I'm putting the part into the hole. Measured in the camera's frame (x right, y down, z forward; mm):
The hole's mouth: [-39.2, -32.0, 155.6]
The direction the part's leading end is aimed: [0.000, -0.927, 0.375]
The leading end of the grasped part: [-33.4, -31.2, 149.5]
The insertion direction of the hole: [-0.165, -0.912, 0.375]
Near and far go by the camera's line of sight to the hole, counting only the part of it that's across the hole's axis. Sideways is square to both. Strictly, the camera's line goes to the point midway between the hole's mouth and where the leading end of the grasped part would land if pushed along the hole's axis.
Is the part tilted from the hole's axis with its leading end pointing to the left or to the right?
right

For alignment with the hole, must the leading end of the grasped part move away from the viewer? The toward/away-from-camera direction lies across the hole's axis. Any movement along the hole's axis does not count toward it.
yes

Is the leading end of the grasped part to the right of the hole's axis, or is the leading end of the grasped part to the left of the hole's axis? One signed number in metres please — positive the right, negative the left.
0.004

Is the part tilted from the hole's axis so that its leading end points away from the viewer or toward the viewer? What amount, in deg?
2° toward
